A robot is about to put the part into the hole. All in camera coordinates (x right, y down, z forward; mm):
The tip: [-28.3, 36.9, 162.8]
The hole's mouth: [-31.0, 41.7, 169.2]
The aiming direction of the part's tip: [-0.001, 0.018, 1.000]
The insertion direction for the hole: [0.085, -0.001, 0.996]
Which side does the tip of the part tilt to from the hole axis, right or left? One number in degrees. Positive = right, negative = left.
-5
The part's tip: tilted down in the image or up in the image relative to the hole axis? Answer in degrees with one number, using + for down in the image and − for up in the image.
1
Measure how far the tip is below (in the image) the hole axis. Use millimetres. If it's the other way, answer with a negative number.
-4.8
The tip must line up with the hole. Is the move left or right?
Left
